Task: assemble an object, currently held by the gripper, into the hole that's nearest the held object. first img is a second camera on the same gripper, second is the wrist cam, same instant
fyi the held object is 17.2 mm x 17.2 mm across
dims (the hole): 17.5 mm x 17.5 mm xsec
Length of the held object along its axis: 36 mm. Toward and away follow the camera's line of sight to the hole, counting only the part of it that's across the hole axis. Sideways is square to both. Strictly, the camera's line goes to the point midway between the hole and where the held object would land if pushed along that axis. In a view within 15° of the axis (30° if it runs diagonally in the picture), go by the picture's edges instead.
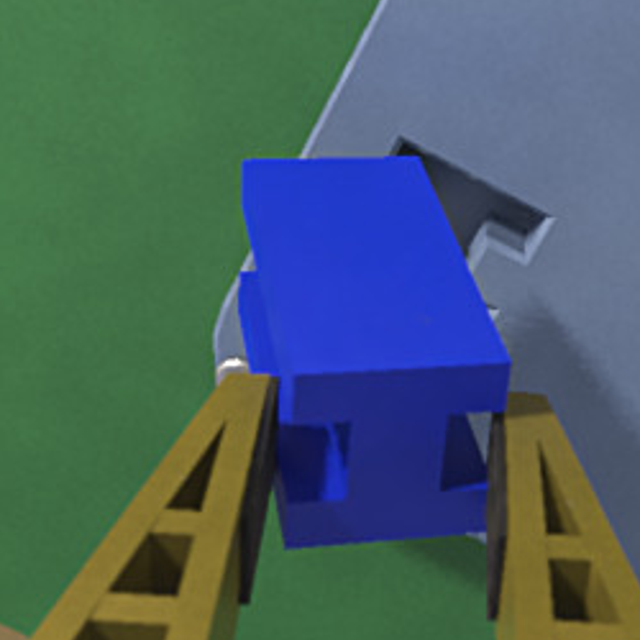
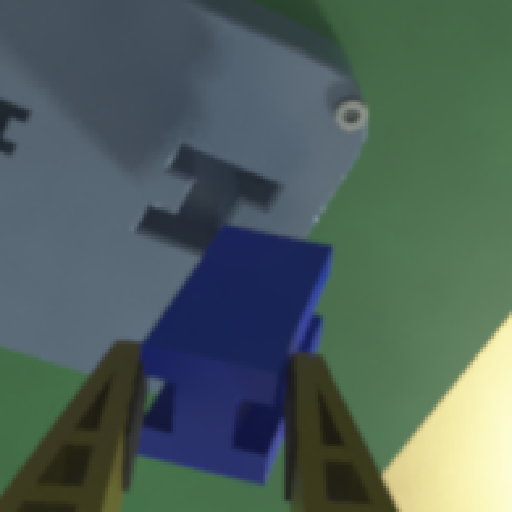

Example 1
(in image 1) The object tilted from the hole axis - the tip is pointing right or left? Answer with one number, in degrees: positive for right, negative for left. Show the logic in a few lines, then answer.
Tip at (327, 234)
30 mm back along its center line: (382, 412)
If it were straight, that would be at (263, 369)
The difference has a component of 126.7 px right
At about 12.14 px/mm, that's 126.7 / 12.14 = 10.4 mm
Its tail end leans asin(10.4 / 30) = 20° that way, so its tip points left
So: -20
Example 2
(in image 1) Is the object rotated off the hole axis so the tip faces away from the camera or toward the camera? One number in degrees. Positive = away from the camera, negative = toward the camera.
-2
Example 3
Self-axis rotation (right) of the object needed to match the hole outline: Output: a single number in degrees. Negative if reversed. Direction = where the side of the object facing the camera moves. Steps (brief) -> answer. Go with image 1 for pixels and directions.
Across its tip, its midline runs from (240, 237) to (411, 231)
Matched to the hole, that would run from (248, 207) to (402, 260)
So it's rolled about 23° left
So: +23
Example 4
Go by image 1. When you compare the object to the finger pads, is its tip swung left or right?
left
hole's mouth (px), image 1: (436, 248)
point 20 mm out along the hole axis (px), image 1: (414, 325)
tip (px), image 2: (273, 283)
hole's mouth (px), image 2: (207, 207)
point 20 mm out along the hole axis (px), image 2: (211, 281)
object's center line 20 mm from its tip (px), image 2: (238, 349)
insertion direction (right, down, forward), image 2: [-0.09, -0.56, 0.82]
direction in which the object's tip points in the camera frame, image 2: [0.23, -0.41, 0.88]
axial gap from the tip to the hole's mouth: 12.9 mm
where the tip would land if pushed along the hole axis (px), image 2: (266, 236)
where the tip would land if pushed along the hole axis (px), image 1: (347, 190)
